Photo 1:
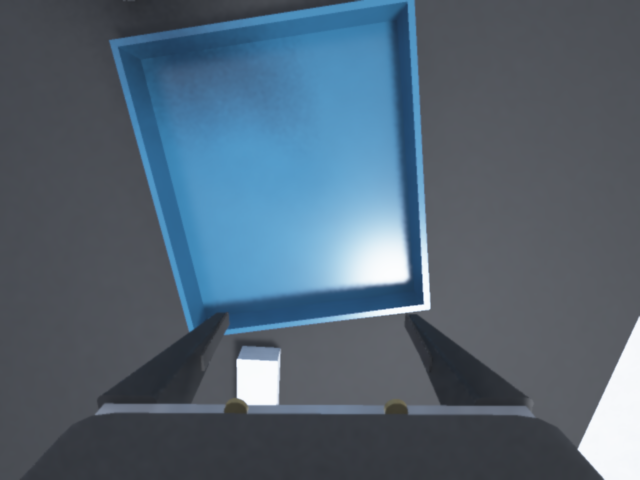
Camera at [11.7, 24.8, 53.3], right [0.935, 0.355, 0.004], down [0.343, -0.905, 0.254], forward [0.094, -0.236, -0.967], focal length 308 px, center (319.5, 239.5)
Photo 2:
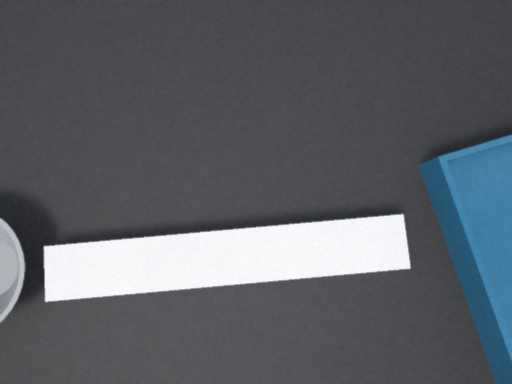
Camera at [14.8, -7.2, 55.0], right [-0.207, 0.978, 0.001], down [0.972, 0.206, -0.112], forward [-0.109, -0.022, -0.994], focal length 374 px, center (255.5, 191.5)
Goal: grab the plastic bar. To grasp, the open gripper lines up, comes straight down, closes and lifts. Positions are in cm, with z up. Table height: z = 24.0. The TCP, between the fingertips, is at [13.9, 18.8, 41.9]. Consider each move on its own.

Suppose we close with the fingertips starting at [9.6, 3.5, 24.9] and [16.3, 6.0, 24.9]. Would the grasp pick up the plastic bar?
No

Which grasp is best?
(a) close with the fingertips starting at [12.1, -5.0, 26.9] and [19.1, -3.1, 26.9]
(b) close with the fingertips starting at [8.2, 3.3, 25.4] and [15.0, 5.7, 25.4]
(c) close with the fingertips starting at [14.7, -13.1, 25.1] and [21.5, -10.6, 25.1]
(c)

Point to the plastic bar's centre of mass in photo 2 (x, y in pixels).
[227, 256]

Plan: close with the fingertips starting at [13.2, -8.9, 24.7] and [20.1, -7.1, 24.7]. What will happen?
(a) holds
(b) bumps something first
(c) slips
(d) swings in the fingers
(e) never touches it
a

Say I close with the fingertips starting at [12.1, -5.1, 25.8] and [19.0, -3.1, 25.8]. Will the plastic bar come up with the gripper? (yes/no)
yes

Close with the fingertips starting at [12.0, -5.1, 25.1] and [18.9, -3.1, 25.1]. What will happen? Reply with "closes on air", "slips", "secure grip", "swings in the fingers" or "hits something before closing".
secure grip

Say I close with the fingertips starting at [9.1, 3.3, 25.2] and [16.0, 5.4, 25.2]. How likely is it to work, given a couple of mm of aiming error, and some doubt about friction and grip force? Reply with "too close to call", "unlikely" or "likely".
too close to call

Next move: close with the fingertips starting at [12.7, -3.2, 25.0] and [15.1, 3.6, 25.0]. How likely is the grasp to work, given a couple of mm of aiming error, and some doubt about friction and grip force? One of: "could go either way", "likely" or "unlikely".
unlikely

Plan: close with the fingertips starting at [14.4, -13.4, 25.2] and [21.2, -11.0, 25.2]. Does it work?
Yes.

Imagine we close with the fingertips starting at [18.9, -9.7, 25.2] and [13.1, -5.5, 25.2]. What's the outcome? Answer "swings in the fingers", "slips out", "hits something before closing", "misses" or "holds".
hits something before closing
